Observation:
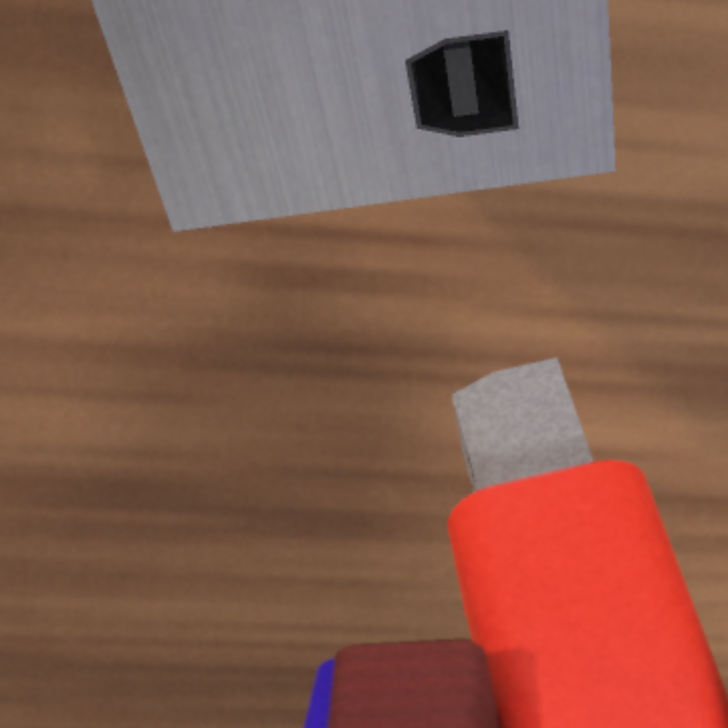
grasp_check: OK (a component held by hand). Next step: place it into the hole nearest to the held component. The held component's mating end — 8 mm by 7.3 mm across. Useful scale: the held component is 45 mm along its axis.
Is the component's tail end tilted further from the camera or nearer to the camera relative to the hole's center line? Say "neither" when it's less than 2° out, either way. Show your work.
If it were straight, the component would be seen about 45° from end-on
It's seen about 48° from end-on
Its tail end leans 48 - 45 = 3° further from the camera, so its tip points nearer to the camera
Final answer: further
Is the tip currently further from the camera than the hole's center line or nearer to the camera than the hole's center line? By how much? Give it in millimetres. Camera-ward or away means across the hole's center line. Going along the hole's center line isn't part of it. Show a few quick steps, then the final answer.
Tip at (508, 408), hole at (462, 87)
Gap along the axis ≈ 37.6 mm
Pushed straight in, it lands at (463, 94)
Its miss has a component of 6.5 px further from the camera
Scale that way ≈ 10.4 px/mm
Offset = 6.5 / 10.4 = 0.6 mm
Final answer: further, 0.6 mm
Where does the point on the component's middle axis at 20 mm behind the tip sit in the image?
(582, 644)
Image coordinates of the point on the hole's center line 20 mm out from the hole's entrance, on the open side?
(483, 237)
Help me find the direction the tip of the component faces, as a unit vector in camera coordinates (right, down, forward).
[-0.24, -0.77, 0.59]
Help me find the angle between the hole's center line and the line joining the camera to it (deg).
33°
